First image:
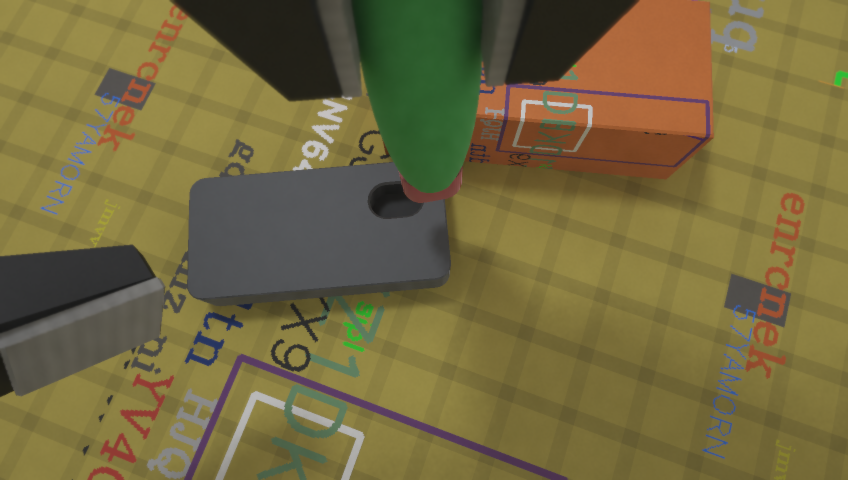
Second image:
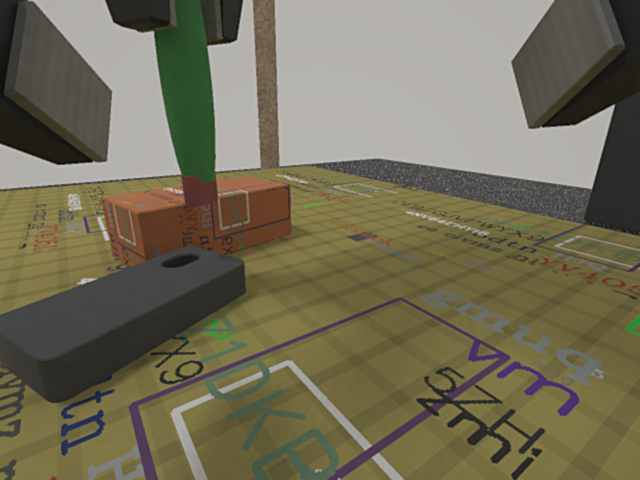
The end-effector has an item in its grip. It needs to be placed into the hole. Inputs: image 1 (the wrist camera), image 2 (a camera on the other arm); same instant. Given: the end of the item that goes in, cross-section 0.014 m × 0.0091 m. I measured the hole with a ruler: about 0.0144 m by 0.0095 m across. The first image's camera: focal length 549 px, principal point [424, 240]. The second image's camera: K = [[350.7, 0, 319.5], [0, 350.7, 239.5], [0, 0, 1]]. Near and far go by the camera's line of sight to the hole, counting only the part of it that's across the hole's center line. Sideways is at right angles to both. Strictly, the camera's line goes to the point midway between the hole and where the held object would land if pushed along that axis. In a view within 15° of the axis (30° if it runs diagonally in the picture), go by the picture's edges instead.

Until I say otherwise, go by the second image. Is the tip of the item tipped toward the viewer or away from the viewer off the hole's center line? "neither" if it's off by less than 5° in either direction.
neither
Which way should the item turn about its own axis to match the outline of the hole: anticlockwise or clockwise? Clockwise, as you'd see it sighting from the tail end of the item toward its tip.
clockwise
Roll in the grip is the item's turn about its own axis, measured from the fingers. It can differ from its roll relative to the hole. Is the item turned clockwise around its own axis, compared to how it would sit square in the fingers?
no
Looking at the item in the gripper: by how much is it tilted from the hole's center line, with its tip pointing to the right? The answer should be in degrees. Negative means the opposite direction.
1
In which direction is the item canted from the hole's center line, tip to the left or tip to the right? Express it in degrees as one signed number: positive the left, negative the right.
-1
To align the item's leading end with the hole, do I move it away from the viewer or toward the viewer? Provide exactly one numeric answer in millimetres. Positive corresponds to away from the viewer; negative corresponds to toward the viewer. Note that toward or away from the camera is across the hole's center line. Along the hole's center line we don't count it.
-2.7
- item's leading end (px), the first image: [432, 183]
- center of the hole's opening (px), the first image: [395, 199]
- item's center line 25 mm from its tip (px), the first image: [428, 137]
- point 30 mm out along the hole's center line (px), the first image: [386, 155]
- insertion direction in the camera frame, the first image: [0.02, 0.25, 0.97]
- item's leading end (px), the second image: [202, 202]
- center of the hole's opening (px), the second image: [181, 260]
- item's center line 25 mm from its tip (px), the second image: [193, 135]
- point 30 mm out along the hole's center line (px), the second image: [170, 184]
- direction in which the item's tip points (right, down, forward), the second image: [0.01, 0.94, 0.35]
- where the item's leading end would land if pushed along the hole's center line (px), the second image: [207, 254]
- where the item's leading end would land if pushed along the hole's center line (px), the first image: [432, 211]
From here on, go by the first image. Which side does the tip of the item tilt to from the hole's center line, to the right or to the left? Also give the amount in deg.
right, 1°
